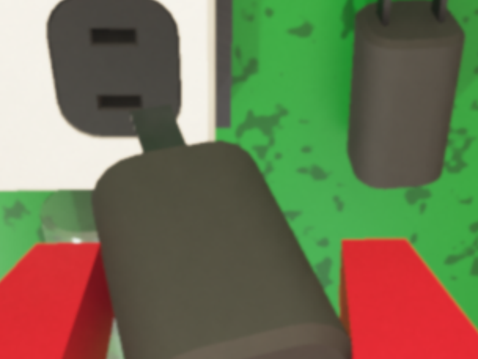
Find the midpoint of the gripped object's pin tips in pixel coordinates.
[156, 146]
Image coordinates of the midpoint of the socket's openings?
[117, 71]
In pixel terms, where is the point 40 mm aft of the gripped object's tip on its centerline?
[215, 310]
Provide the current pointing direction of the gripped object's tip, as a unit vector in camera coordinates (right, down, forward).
[-0.31, -0.62, 0.72]
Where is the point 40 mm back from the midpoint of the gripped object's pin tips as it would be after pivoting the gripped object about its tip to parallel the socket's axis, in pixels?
[155, 327]
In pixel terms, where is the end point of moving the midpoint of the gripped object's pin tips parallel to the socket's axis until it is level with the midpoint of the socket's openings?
[156, 81]
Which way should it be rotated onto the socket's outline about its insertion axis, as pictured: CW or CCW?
CW
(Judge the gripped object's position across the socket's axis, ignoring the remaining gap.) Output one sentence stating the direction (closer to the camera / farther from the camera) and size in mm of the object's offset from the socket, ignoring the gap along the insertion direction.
The object is 1.4 mm farther from the camera.
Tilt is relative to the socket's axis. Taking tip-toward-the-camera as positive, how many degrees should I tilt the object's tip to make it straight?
4 degrees
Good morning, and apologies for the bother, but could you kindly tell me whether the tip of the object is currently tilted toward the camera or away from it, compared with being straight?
Away
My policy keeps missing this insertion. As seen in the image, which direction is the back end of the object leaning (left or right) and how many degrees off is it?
Right, 10 degrees
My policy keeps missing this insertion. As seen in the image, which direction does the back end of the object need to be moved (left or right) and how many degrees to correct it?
Left, 10 degrees
